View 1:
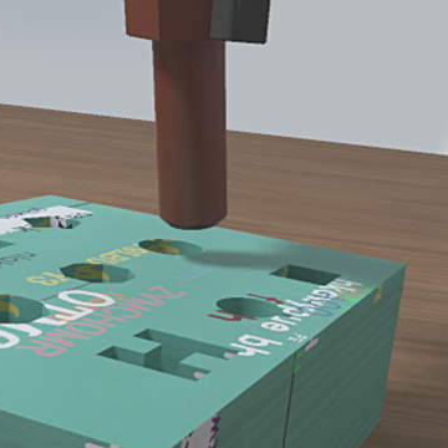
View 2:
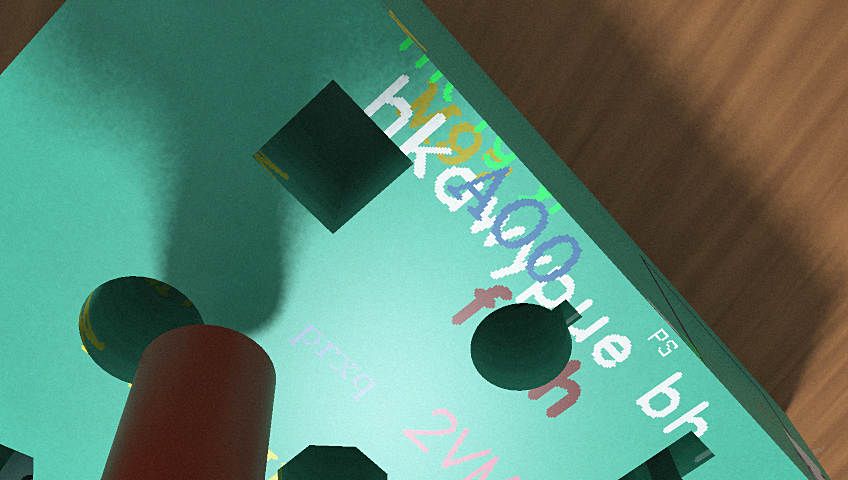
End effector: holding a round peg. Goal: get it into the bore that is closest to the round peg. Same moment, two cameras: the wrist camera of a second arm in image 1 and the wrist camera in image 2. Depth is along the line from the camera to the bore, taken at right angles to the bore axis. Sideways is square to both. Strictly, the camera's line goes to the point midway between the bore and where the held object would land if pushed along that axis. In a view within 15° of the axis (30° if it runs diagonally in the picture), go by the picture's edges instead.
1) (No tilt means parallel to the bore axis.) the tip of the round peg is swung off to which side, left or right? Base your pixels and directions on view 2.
left
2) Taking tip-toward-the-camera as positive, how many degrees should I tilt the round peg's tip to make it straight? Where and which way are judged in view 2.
-6 degrees
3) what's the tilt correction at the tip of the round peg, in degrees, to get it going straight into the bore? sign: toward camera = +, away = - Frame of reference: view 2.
-6°
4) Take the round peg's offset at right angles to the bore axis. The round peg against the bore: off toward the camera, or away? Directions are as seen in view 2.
toward the camera
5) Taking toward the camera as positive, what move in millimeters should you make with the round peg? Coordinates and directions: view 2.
-6 mm
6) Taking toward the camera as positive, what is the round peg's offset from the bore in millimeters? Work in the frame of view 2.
6 mm
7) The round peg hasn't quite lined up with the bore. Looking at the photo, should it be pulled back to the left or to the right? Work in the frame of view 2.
It should be pulled back to the left.
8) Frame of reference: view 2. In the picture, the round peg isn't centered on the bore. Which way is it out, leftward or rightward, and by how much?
Rightward, 9 mm
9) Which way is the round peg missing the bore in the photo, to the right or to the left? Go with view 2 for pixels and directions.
It's missing it to the right.
